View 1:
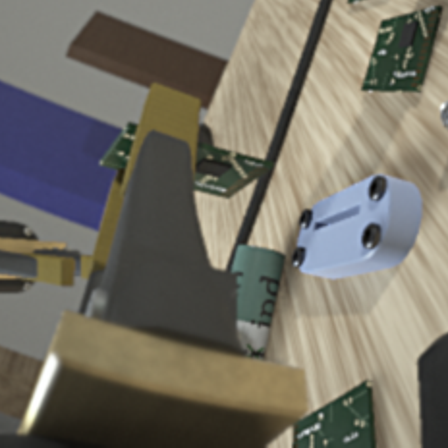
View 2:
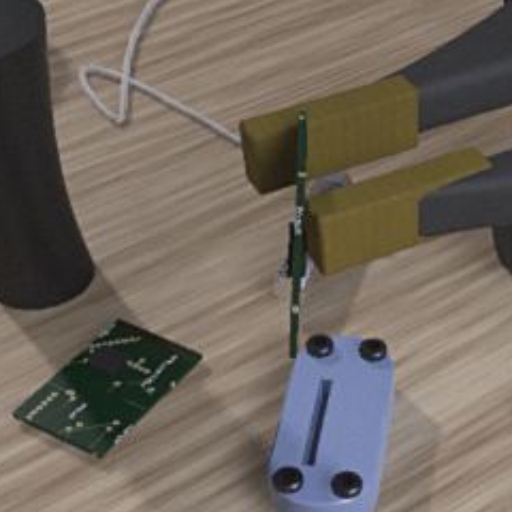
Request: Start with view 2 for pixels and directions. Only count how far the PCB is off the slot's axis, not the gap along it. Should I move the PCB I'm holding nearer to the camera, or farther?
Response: I should move it nearer.
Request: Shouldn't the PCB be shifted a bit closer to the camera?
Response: Yes
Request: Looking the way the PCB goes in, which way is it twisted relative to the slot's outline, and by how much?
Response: Counterclockwise, 9°
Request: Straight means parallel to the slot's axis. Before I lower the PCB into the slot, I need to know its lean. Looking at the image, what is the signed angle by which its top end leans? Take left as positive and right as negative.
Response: -8°
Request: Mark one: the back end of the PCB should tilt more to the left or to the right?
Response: left
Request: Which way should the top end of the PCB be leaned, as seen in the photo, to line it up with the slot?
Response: Left
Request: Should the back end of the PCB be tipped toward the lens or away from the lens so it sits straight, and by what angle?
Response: Toward the lens, 6°
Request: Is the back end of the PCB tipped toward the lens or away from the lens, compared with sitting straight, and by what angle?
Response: Away from the lens, 6°
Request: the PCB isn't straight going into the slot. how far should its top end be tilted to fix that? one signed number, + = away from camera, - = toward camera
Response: -6°
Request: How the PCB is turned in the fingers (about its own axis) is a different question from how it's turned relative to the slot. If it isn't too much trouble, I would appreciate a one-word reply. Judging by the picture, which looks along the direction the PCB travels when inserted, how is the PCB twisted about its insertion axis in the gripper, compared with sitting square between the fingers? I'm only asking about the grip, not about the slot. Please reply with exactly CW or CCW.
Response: CW
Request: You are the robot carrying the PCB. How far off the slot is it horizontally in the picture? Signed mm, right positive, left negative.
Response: -3 mm
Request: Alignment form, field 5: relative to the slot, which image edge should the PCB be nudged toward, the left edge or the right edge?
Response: Right edge
